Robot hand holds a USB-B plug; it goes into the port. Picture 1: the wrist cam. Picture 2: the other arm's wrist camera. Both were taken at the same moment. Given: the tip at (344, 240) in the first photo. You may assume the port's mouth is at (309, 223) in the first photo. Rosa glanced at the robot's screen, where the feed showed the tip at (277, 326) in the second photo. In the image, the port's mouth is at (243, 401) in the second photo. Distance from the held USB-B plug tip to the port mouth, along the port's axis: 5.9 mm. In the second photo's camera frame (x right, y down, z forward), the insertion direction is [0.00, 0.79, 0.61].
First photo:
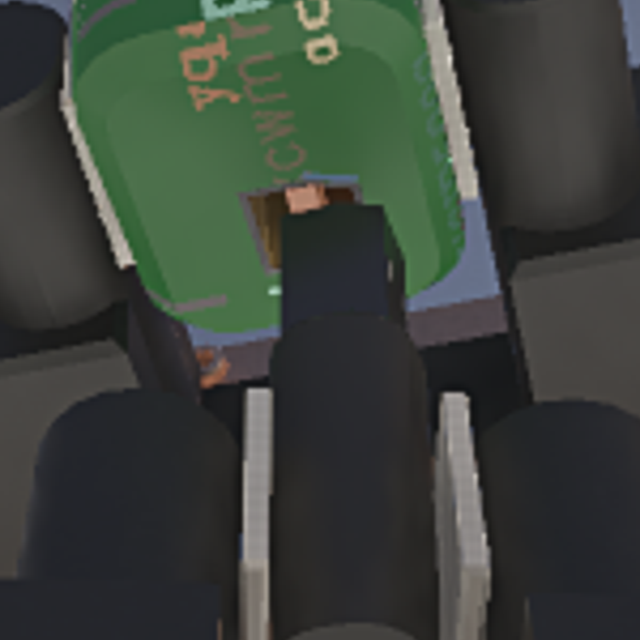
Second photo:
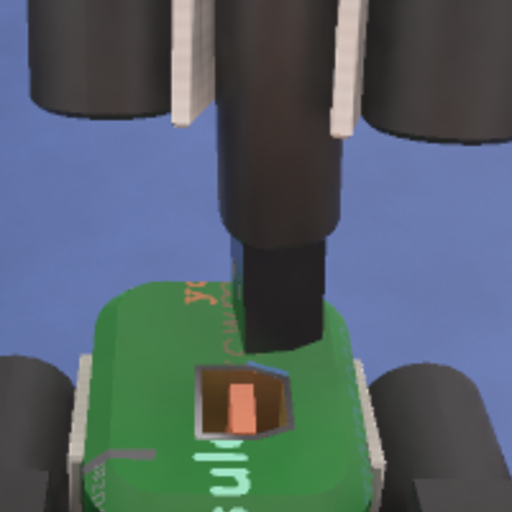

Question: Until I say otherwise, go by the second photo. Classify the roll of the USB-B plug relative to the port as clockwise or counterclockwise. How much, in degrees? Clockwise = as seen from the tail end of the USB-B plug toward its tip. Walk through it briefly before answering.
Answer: Across its tip, its midline runs from (238, 330) to (316, 322)
Matched to the port, that would run from (237, 327) to (317, 325)
So it's rolled about 6° counterclockwise
Answer: counterclockwise, 6 degrees
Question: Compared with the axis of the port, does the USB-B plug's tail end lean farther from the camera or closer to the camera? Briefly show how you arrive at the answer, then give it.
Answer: If it were straight, the USB-B plug would be seen about 49° from end-on
It's seen about 53° from end-on
Its tail end leans 53 - 49 = 4° farther from the camera, so its tip points closer to the camera
Answer: farther
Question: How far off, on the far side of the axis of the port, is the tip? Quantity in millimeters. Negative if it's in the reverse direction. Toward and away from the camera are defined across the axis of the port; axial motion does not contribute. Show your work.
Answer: The second photo: tip at (277, 326), port at (243, 401)
The first photo: tip at (344, 240), port at (309, 223)
Let g be the gap along the axis, d the offset away from the second photo's camera, and s the offset to the right in the second photo
s ≈ 2.5 mm
In the second photo it looks 7.1 mm out along the axis: 0.71 g + 0.7 d - 0.01 s = 7.1
In the first photo it looks 1.5 mm out along the axis: 0.74 g - 0.68 d - 0.01 s = 1.5
Solving: g = 5.9 mm, d = 4.2 mm
Answer: 4.2
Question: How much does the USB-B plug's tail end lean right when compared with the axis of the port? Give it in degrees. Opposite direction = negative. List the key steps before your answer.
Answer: Tip at (277, 326)
30 mm back along its center line: (279, 19)
If it were straight, that would be at (305, 30)
The difference has a component of 27.5 px left
At about 13.04 px/mm, that's 27.5 / 13.04 = 2.1 mm
Its tail end leans asin(2.1 / 30) = 4° that way, so its tip points right
Answer: -4
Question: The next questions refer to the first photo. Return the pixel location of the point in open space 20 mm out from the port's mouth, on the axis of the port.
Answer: (332, 436)
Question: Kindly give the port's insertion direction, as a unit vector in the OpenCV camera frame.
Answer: [-0.03, -0.71, 0.70]
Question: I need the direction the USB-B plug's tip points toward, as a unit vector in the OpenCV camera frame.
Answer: [0.04, -0.68, 0.74]
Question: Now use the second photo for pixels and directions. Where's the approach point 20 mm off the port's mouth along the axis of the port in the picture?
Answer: (256, 228)
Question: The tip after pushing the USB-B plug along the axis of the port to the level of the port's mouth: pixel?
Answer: (272, 373)
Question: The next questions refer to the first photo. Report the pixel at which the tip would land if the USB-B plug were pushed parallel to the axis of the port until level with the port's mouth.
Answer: (337, 181)
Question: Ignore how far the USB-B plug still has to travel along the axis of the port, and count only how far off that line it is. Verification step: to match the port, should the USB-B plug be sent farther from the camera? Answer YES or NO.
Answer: YES
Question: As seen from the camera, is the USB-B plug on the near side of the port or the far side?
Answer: near
